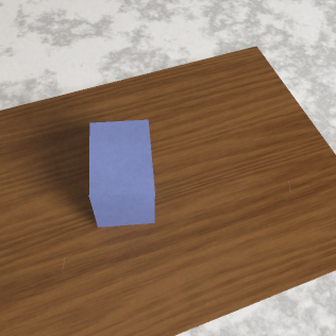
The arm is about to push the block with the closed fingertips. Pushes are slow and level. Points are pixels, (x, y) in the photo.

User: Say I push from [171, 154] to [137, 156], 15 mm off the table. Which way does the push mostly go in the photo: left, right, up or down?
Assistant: left

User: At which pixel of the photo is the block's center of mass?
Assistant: [122, 174]

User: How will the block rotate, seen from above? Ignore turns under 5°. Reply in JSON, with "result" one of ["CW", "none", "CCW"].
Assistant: {"result": "CCW"}
